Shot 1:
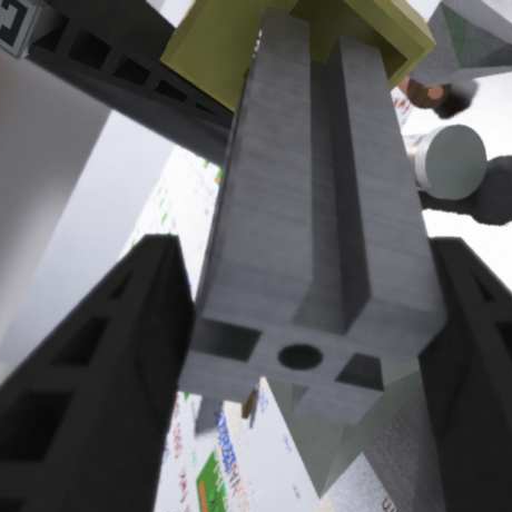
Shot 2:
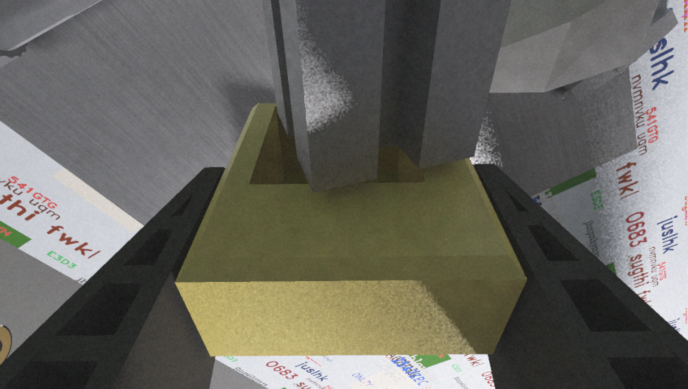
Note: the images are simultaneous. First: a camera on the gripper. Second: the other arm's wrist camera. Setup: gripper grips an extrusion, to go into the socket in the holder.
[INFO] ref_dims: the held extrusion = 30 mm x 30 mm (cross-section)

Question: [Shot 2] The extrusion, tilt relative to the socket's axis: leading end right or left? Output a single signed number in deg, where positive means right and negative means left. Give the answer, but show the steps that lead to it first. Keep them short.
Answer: Leading end at [365, 132]
20 mm back along its center line: [368, 27]
If it were straight, that would be at [368, 27]
The difference has a component of 0.0 px left
At about 6.0 px/mm, that's 0.0 / 6.0 = 0.0 mm
Its rear end leans asin(0.0 / 20) = 0° that way
Answer: 0
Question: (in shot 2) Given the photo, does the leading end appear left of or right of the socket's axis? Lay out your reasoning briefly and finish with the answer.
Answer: Leading end at [365, 132], socket at [338, 138]
Gap along the axis ≈ 2.7 mm
Pushed straight in, it lands at [365, 143]
Its miss has a component of 27.4 px right
Scale that way ≈ 4.82 px/mm
Offset = 27.4 / 4.82 = 5.7 mm
Answer: right
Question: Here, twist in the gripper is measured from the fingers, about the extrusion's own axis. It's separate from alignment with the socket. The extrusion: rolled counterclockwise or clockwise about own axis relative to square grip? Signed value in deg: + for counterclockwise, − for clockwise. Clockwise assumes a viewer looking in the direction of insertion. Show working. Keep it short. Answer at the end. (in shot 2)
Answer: Across its leading end, its midline runs from [292, 146] to [432, 119]
Square in the fingers, that would run from [303, 159] to [417, 110]
So it's rolled about 20° clockwise
Answer: -20
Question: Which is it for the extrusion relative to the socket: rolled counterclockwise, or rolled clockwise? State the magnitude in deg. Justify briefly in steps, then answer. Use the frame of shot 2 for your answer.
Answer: Across its leading end, its midline runs from [292, 146] to [432, 119]
Matched to the socket, that would run from [291, 133] to [440, 131]
So it's rolled about 19° counterclockwise
Answer: counterclockwise, 19°
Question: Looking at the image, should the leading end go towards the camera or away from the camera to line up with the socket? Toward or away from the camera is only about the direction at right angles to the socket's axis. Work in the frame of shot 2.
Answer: away
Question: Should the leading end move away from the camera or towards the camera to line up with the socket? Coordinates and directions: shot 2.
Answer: away
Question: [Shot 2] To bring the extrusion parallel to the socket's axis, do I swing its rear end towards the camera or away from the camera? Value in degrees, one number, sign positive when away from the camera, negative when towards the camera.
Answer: 0
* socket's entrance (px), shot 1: [323, 68]
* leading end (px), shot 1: [303, 82]
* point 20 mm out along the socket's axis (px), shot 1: [325, 103]
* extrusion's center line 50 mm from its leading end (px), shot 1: [302, 196]
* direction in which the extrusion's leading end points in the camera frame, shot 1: [0.02, -0.69, 0.72]
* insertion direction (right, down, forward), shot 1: [0.02, -0.69, 0.72]
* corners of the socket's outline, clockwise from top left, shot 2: [275, 106], [403, 104], [425, 182], [248, 184]
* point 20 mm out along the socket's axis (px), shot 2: [334, 39]
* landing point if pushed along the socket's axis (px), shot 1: [303, 78]
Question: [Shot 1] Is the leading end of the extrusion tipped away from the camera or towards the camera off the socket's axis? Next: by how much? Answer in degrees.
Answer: 0°
